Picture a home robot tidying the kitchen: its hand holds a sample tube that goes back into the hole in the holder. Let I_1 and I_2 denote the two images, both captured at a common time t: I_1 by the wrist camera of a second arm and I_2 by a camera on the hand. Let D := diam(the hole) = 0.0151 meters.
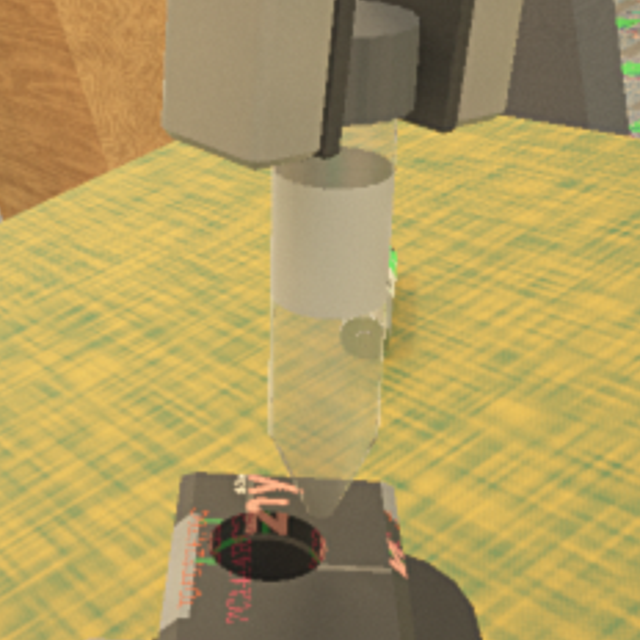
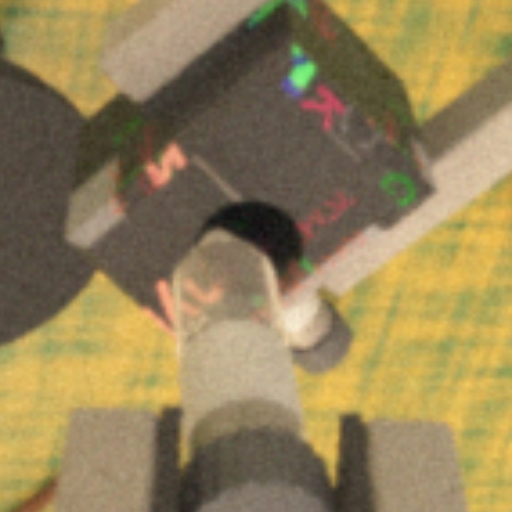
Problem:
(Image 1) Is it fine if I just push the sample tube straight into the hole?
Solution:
Not yet. Tilt the sample tube's rear end 2.2° right and 2.1° away from the camera, pivoting on its leading end. Shift the sample tube 6 mm left. Then slide it straight in.
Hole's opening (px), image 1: (267, 544)
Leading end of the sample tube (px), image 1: (320, 509)
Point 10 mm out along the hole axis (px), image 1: (271, 478)
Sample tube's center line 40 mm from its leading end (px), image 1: (331, 213)
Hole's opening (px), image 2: (249, 248)
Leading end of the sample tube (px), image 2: (217, 240)
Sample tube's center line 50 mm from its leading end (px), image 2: (251, 476)
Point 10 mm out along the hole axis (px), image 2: (252, 286)
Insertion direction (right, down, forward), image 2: [-0.03, -0.34, 0.94]
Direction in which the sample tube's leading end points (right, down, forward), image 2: [-0.08, -0.35, 0.93]
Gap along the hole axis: 5 mm
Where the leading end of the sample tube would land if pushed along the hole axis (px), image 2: (216, 220)
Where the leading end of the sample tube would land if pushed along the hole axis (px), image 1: (317, 545)
